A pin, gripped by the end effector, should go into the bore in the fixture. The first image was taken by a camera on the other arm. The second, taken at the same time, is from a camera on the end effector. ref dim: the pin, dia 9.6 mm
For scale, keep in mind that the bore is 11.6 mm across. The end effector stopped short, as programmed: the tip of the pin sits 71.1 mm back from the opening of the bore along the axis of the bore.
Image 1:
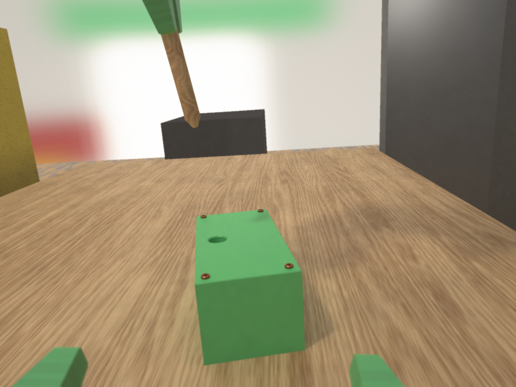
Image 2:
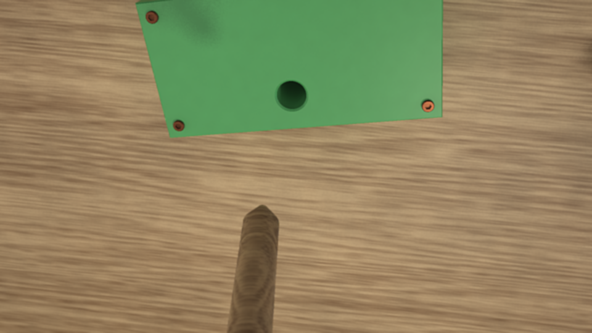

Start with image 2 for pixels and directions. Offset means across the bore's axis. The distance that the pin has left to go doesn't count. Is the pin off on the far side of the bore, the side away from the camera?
Yes
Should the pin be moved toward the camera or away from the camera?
toward the camera
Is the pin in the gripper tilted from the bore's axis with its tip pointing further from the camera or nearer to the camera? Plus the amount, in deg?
Nearer, 7°
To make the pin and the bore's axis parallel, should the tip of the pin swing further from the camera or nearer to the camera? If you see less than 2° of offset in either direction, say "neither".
Further
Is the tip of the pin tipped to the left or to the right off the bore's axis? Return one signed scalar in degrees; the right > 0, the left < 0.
-7
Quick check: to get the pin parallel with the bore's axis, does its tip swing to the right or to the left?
Right
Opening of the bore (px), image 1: (217, 239)
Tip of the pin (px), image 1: (195, 127)
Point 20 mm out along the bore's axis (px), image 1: (214, 209)
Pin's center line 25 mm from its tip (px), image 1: (183, 84)
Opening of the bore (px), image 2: (291, 95)
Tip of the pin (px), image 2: (262, 208)
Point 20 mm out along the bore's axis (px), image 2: (285, 115)
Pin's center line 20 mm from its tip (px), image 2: (256, 264)
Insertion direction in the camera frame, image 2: [0.10, -0.46, 0.88]
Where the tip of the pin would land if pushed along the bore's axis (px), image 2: (291, 112)
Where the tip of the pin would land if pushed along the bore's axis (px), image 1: (207, 239)
